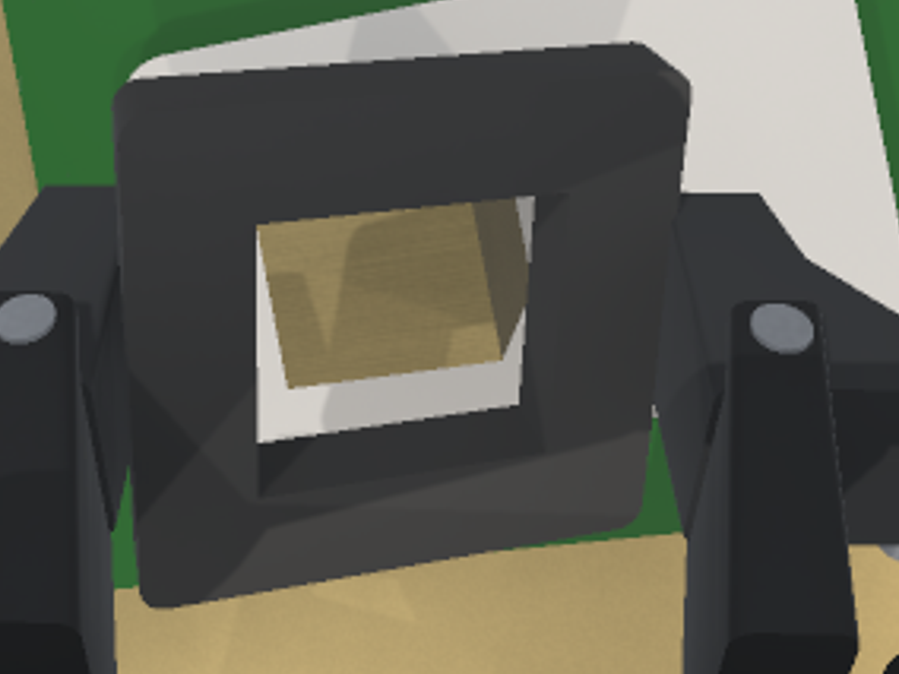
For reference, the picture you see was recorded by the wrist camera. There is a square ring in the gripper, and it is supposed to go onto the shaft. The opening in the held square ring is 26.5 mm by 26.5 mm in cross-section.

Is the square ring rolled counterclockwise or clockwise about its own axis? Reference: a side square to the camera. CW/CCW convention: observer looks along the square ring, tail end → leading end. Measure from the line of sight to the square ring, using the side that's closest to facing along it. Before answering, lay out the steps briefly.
Across its leading end, its midline runs from (122, 334) to (630, 272)
Square to the camera, that would run from (151, 424) to (619, 183)
So it's rolled about 24° clockwise
Final answer: Clockwise

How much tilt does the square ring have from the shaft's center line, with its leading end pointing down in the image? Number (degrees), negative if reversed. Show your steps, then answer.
Leading end at (389, 301)
10 mm back along its center line: (421, 366)
If it were straight, that would be at (364, 330)
The difference has a component of 37.5 px down in the image
At about 12.03 px/mm, that's 37.5 / 12.03 = 3.1 mm
Its tail end leans asin(3.1 / 10) = 18° that way, so its leading end points up in the image
Final answer: -18

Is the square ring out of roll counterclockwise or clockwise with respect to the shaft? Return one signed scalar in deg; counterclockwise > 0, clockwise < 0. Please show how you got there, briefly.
Across its leading end, its midline runs from (122, 334) to (630, 272)
Matched to the shaft, that would run from (131, 383) to (629, 225)
So it's rolled about 12° clockwise
Final answer: -12

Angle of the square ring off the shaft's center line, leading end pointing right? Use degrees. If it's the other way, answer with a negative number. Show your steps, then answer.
Leading end at (389, 301)
10 mm back along its center line: (421, 366)
If it were straight, that would be at (364, 330)
The difference has a component of 53.4 px right
At about 11.9 px/mm, that's 53.4 / 11.9 = 4.5 mm
Its tail end leans asin(4.5 / 10) = 27° that way, so its leading end points left
Final answer: -27

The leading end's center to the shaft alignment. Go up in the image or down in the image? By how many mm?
Down, 3.4 mm

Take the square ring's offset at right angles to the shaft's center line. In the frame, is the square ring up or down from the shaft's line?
It's up from the line in the frame.
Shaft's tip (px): (371, 265)
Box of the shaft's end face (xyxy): [246, 136, 502, 389]
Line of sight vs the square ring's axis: 36°
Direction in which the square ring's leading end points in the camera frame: [-0.26, -0.34, 0.91]
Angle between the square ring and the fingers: 21°
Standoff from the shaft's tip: 29.2 mm
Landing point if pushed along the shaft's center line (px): (443, 239)
